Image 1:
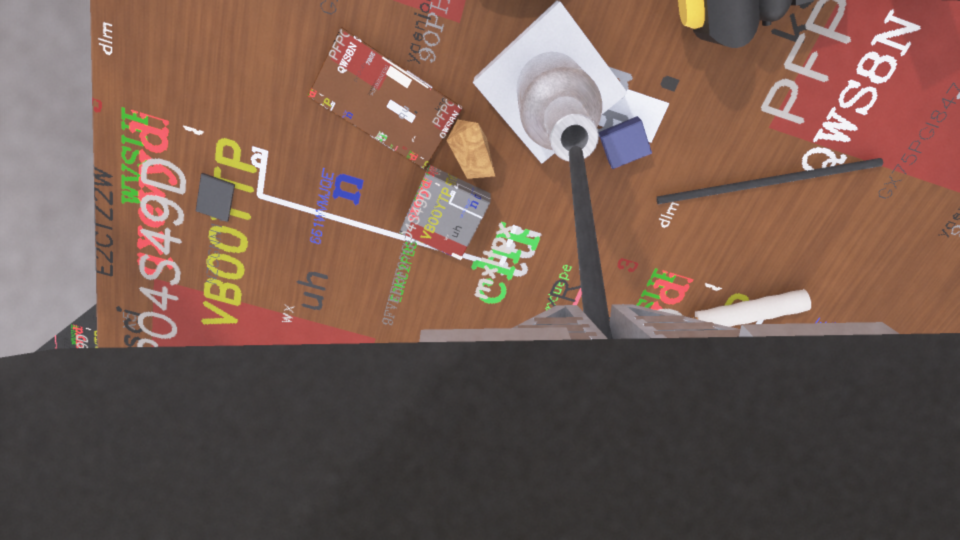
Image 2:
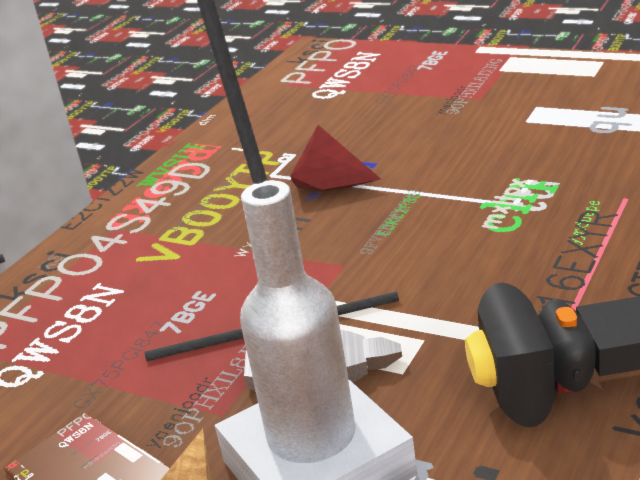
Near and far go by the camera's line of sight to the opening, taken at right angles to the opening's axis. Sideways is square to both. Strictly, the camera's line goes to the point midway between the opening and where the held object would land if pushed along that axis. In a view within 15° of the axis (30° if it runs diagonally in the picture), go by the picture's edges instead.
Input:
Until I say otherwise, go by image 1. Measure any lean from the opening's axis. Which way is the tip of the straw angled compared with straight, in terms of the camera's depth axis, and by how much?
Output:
Toward the camera, 2°
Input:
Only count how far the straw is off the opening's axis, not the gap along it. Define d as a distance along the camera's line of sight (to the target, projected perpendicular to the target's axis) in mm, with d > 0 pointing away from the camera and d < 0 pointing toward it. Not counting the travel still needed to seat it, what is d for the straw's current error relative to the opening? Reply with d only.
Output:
2.7
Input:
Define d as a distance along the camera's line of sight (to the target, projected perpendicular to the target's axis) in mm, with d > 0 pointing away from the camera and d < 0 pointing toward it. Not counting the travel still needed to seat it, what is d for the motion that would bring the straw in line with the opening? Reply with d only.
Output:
-2.7
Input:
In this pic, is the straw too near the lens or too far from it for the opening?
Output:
Too far
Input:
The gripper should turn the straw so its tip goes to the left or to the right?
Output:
So the tip goes to the left.
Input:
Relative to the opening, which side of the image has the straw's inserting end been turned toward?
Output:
Right
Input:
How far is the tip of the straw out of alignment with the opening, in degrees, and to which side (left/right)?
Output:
6 degrees, right
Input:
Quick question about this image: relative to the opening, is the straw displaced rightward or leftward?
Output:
It's displaced leftward.
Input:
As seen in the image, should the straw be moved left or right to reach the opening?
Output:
Right
